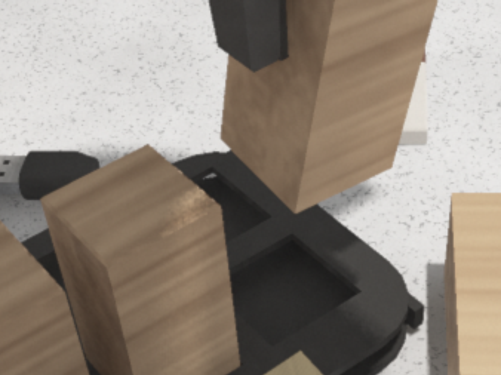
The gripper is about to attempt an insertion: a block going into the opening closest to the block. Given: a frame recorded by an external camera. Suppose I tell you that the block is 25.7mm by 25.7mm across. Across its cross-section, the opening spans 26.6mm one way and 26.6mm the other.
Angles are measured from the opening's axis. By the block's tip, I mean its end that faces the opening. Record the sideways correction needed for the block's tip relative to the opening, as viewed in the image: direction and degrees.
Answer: Right, 9.7°
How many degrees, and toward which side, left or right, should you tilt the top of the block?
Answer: 9.7 degrees, left
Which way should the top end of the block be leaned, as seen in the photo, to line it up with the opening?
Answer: Left
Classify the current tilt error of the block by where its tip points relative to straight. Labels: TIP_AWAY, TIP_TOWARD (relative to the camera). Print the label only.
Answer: TIP_AWAY
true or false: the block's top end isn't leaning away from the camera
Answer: true
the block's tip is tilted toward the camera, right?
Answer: no
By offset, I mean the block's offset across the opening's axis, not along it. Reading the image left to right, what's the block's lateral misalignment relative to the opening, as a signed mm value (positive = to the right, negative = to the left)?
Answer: +7 mm
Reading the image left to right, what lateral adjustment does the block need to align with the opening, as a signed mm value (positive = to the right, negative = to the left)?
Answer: -7 mm
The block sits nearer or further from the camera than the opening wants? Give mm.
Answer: Nearer, 1 mm.
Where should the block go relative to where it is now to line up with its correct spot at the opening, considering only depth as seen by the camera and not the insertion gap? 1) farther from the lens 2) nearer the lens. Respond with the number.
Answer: 1
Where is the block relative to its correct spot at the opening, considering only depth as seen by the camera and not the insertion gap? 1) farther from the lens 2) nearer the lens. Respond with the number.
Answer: 2
